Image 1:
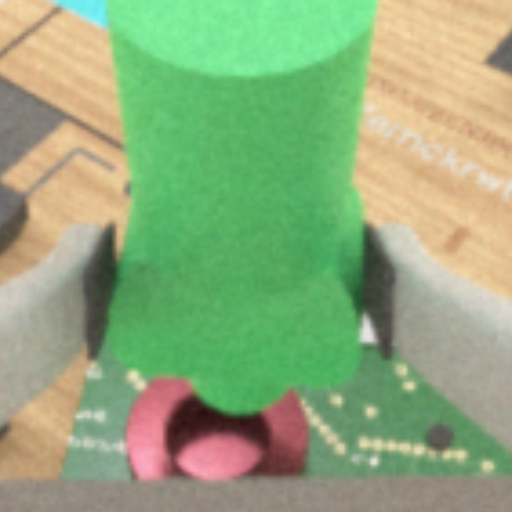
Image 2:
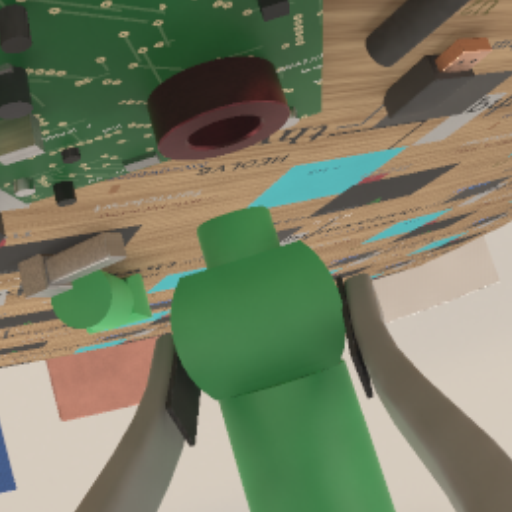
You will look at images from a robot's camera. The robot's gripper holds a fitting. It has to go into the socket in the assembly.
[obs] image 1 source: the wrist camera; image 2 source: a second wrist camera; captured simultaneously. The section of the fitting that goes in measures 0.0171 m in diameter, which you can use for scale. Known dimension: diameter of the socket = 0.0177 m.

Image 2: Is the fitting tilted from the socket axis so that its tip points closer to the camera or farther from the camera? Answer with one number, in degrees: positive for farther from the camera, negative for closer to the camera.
-2
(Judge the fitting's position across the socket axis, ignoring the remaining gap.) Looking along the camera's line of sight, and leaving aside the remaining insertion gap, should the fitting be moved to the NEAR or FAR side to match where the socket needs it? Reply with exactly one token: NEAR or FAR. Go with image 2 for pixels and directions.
NEAR
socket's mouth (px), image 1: [217, 431]
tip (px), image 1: [241, 370]
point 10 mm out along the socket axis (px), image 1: [216, 402]
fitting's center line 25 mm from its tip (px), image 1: [241, 274]
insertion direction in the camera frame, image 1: [-0.03, 0.60, 0.80]
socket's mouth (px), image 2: [225, 133]
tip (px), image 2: [232, 218]
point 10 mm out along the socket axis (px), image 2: [237, 173]
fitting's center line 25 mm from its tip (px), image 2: [264, 325]
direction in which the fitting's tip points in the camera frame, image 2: [-0.28, -0.90, 0.34]
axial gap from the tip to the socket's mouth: 19.5 mm
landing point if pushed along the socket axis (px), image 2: [208, 140]
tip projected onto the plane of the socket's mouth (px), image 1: [241, 428]
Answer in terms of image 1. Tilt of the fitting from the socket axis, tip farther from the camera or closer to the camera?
closer
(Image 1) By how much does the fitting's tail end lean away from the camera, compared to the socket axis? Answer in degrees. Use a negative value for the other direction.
2
